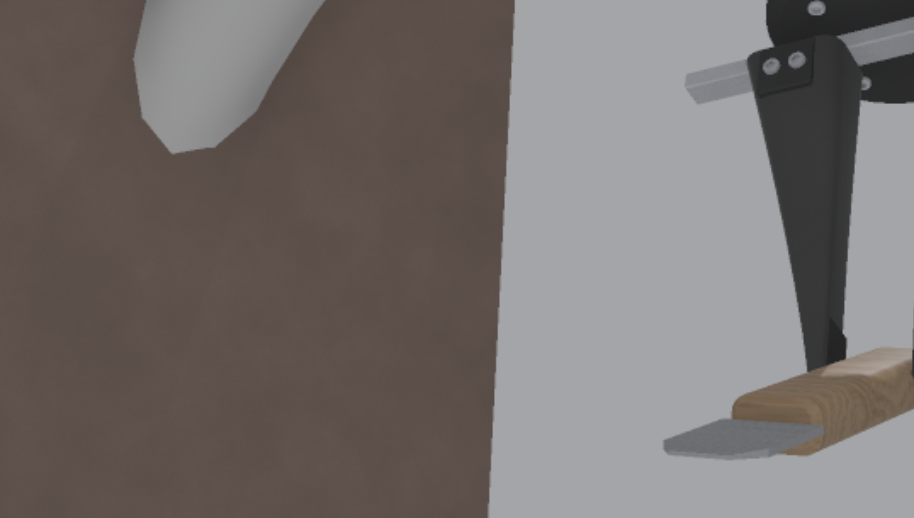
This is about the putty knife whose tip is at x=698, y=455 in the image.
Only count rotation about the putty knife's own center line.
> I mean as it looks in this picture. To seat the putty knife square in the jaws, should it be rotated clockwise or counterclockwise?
counterclockwise
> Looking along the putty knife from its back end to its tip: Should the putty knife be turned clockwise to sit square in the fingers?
yes
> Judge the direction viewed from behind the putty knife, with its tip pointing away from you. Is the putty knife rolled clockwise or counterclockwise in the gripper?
counterclockwise
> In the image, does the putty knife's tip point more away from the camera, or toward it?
toward
